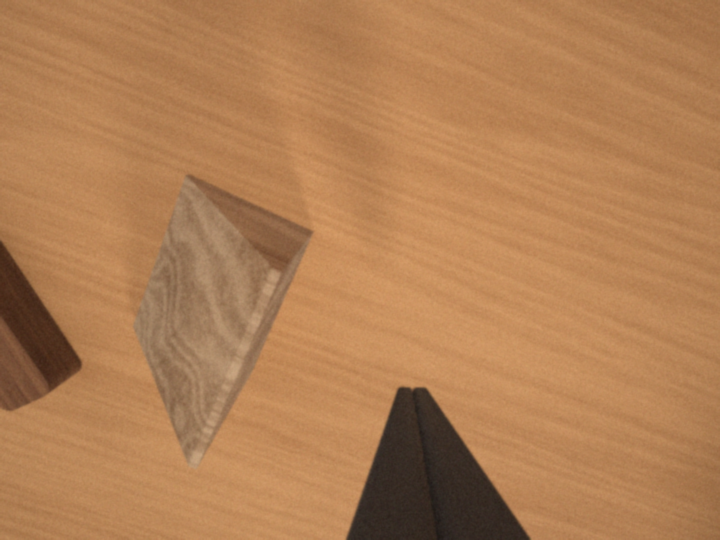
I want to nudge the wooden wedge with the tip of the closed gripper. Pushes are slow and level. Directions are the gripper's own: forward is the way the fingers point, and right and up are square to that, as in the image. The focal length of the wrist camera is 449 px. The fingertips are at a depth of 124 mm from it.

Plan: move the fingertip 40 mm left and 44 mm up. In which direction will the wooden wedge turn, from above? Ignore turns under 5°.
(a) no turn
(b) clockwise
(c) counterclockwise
c

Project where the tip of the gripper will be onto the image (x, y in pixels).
(258, 243)
